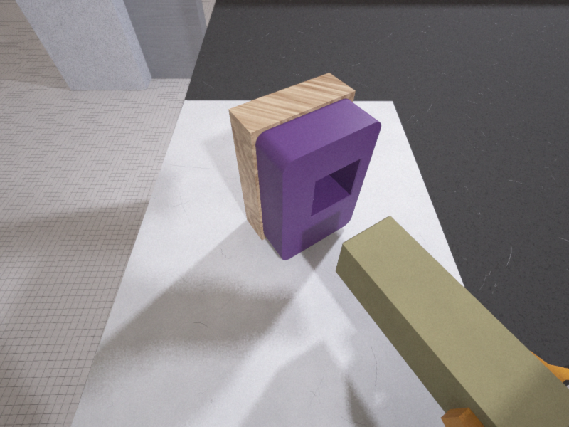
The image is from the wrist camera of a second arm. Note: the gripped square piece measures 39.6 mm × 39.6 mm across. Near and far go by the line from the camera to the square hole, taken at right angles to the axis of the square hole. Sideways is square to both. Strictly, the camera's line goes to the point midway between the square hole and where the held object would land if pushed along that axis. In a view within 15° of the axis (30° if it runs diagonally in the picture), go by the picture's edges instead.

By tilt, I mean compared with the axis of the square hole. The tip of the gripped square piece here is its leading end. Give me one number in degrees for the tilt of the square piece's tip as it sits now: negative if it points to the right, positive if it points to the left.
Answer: -2°

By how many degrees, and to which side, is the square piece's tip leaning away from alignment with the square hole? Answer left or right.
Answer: 2 degrees, right

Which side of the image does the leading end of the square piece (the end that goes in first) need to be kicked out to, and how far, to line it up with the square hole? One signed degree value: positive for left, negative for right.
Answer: 2°

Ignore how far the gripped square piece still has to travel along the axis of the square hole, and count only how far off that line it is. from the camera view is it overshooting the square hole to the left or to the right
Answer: to the left

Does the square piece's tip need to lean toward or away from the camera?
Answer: It needs to lean toward the camera.

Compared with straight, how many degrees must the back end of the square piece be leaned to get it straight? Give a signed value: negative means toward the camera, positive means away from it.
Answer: +2°
